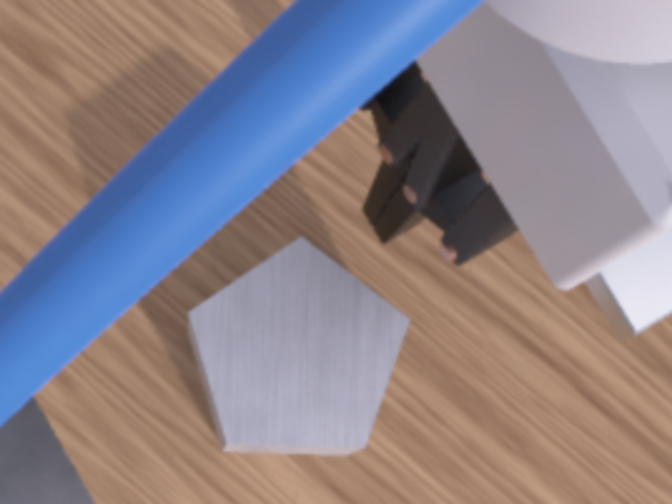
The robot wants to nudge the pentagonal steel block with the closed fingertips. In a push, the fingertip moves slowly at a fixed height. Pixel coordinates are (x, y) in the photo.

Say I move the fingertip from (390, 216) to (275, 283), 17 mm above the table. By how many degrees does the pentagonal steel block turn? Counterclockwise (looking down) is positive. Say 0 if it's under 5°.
24
